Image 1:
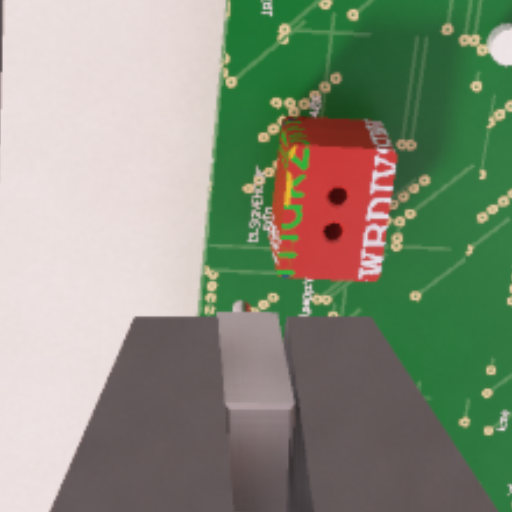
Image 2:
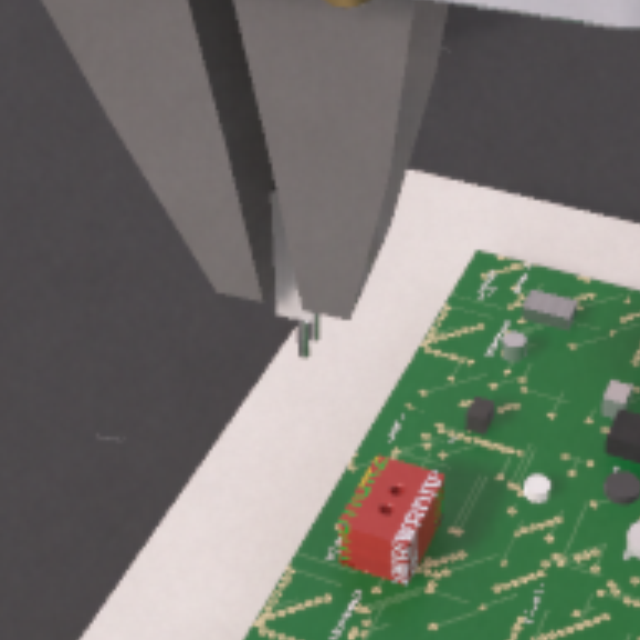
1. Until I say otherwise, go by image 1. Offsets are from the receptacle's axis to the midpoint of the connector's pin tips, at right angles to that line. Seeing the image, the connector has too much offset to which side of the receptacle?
The left

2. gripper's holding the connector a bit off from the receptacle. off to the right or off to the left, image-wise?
to the left

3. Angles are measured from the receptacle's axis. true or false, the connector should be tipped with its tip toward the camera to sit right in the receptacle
true

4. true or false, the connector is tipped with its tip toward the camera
false

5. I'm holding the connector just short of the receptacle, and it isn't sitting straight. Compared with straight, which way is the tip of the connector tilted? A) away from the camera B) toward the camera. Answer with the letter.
A

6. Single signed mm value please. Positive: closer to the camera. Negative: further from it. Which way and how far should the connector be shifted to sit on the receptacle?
-2.9

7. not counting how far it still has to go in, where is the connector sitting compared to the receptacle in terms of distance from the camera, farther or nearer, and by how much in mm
nearer, 2.9 mm

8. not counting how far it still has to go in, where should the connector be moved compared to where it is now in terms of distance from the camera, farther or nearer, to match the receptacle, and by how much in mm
farther, 2.9 mm
